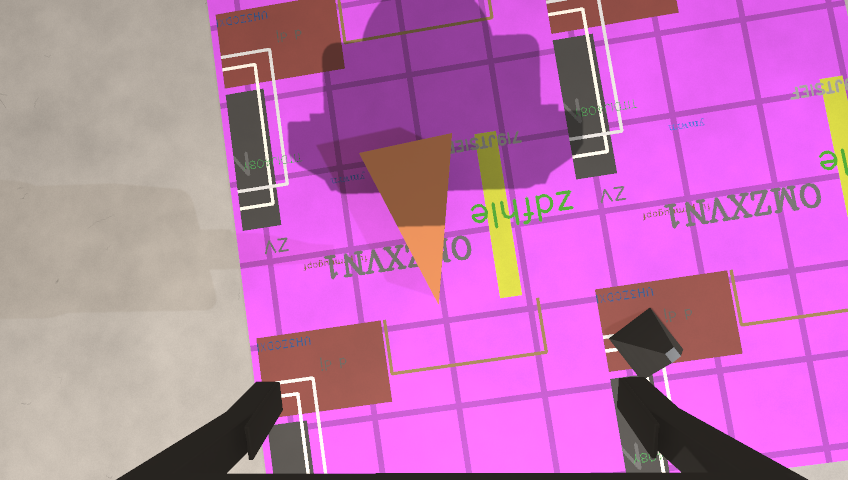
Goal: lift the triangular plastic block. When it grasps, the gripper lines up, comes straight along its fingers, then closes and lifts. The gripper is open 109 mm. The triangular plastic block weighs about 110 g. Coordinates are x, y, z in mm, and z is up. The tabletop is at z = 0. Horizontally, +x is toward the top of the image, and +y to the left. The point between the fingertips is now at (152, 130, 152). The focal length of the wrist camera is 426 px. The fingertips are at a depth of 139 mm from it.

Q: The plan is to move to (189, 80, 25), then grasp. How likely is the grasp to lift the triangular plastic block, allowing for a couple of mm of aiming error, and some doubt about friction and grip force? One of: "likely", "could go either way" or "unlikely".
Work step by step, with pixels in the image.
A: Open fingertips: (437, 272) and (614, 268)
Their height above the table: 25 mm
Way in: a finger hits the triangular plastic block at (430, 289).
Answer: unlikely
